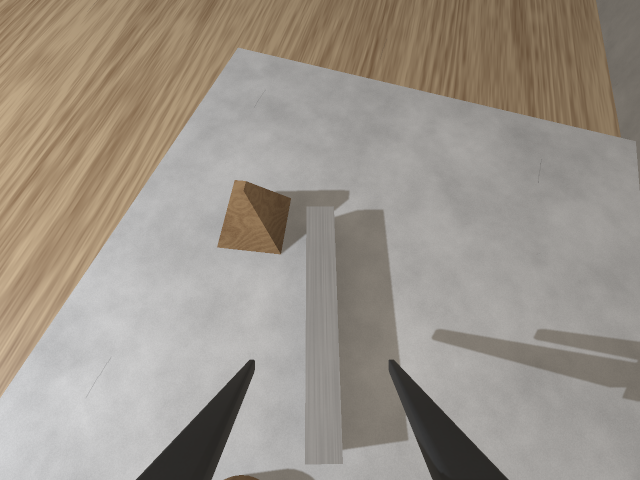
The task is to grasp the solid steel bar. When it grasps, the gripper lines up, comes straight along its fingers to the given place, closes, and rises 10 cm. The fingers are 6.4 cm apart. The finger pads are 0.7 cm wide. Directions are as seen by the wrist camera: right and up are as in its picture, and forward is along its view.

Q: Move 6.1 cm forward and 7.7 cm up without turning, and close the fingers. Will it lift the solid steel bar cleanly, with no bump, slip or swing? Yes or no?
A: No
